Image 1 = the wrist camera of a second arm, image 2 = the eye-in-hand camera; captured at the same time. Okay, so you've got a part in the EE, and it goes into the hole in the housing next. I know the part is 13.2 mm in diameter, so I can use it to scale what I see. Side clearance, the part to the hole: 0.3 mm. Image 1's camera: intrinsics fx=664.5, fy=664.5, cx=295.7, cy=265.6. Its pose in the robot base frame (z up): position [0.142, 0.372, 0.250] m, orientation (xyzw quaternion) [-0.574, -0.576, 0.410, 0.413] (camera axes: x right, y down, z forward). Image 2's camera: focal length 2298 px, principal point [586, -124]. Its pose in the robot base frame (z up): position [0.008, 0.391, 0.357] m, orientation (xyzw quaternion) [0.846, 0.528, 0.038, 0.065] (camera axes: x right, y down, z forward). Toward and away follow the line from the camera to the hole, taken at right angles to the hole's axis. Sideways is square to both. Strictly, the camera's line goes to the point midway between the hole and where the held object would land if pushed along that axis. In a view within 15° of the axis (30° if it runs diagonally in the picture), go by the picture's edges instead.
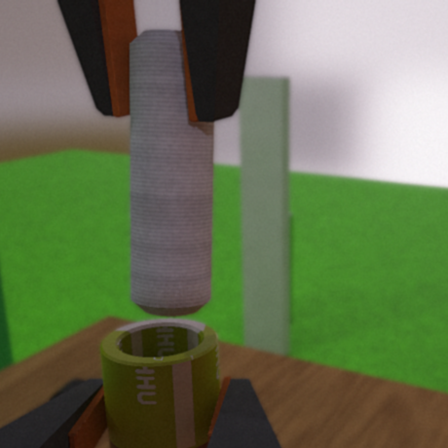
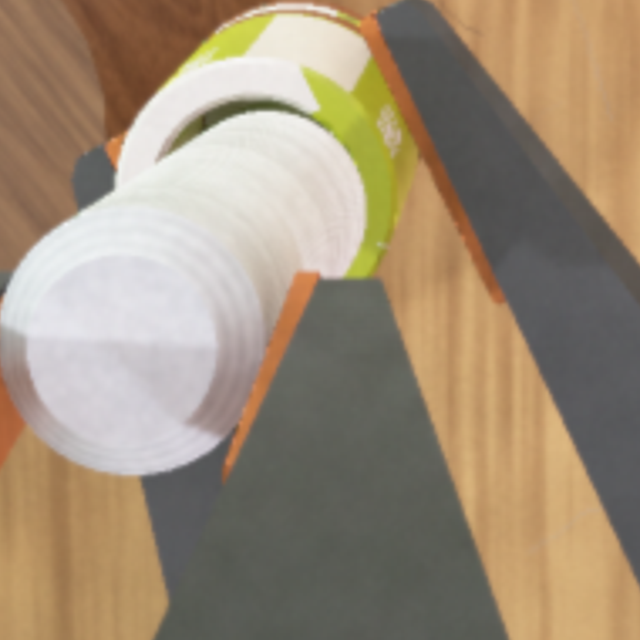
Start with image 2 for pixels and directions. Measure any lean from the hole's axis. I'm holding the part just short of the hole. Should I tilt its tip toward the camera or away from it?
Toward the camera.

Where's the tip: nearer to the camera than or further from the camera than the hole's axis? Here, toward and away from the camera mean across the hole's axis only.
nearer

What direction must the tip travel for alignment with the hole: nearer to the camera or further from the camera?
further

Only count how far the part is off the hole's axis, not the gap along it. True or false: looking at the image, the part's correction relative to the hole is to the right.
False

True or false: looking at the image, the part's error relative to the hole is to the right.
True

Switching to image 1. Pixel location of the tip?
[171, 309]

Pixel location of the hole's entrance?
[160, 338]

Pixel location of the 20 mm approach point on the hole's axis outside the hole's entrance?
[152, 224]

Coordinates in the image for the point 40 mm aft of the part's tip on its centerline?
[173, 61]

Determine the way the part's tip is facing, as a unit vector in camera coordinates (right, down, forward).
[-0.04, 0.98, 0.19]

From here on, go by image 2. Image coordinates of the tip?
[272, 205]

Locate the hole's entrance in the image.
[255, 197]

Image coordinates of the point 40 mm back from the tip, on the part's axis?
[140, 331]

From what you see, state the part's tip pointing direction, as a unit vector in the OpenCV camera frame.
[0.03, -0.01, 1.00]

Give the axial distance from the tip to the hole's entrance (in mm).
5.4 mm

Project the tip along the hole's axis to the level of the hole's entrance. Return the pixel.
[284, 184]

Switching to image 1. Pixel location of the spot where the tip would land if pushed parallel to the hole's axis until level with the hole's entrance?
[173, 339]

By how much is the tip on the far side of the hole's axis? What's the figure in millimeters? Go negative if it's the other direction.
-0.5
